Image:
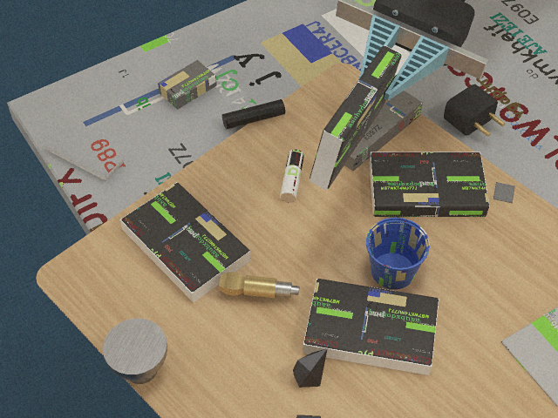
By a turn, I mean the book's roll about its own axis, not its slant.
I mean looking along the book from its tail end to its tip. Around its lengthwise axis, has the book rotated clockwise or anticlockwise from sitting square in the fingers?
Anticlockwise
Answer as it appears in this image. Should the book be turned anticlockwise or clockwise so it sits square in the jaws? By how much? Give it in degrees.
Anticlockwise, 3.6°
